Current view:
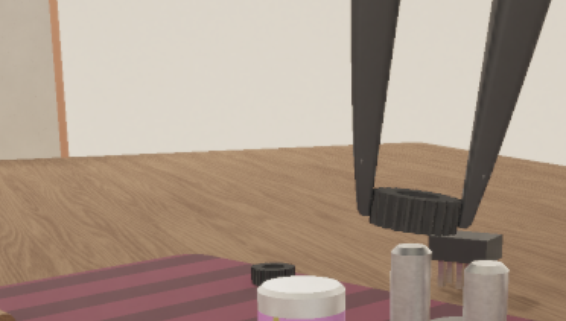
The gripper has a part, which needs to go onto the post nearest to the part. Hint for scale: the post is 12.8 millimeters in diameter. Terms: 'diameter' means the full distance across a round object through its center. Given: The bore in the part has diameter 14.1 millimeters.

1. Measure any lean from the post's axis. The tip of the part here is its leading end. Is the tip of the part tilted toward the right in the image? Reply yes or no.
no
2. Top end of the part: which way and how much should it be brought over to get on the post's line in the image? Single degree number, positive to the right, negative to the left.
-7°
